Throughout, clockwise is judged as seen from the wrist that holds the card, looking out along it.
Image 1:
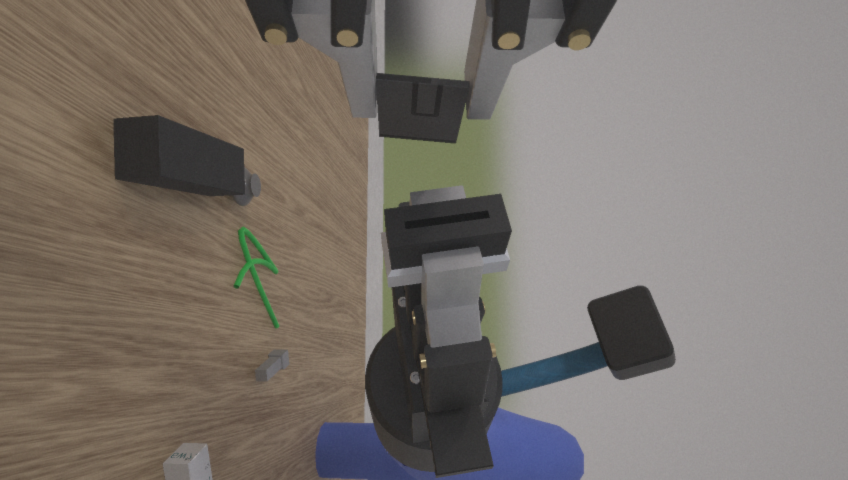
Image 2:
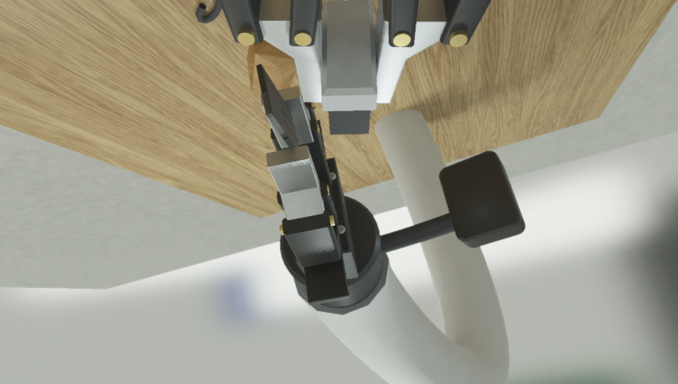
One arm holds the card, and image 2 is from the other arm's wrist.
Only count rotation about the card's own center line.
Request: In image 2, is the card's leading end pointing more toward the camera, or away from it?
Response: Toward
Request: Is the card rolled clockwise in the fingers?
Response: Yes
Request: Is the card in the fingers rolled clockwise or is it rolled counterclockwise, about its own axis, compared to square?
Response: Clockwise
